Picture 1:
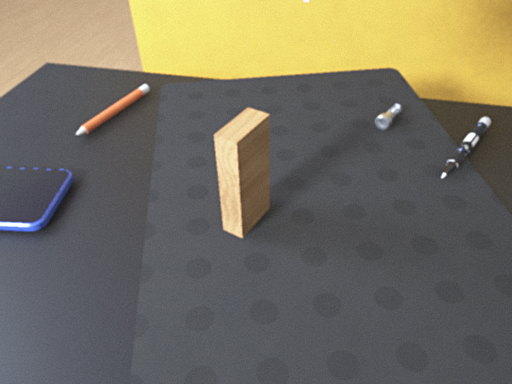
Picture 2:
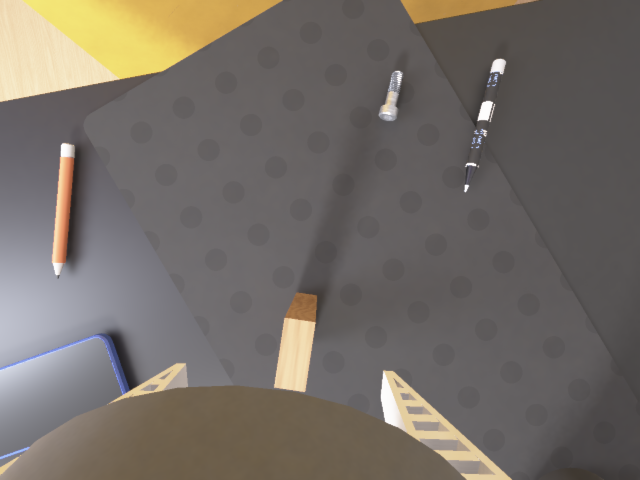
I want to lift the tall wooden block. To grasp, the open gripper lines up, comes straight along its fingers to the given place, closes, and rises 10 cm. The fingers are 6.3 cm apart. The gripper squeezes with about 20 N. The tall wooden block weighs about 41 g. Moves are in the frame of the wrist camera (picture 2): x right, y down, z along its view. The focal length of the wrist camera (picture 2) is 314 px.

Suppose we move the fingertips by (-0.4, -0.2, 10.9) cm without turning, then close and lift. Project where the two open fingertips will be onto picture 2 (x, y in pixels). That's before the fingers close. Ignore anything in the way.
(250, 302) and (344, 306)

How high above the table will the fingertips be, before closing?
6.5 cm

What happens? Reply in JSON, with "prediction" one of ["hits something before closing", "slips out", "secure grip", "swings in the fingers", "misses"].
{"prediction": "secure grip"}

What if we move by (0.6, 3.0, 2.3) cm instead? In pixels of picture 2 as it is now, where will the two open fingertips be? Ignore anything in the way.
(226, 429) and (386, 434)

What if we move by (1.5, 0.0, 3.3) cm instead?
(253, 343) and (400, 348)
